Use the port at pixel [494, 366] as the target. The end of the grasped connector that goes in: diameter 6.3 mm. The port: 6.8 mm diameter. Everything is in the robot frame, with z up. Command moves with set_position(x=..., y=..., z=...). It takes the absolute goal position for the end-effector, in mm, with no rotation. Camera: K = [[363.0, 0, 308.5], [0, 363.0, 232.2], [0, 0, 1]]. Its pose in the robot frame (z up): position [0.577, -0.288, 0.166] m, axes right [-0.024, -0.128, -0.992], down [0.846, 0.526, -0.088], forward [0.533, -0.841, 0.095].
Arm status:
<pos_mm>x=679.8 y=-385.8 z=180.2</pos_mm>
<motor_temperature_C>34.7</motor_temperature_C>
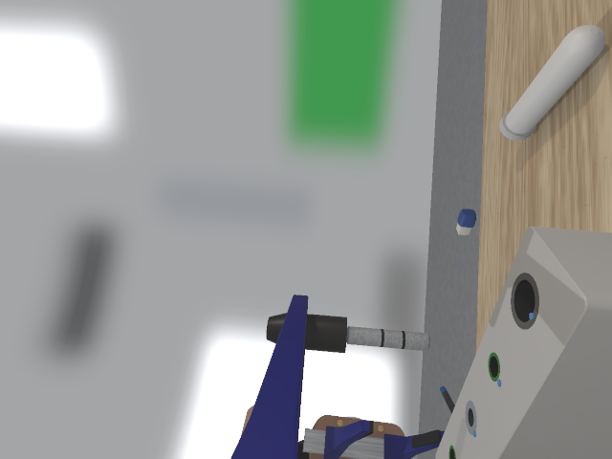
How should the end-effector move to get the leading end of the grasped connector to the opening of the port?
set_position(x=677.1, y=-375.9, z=161.2)
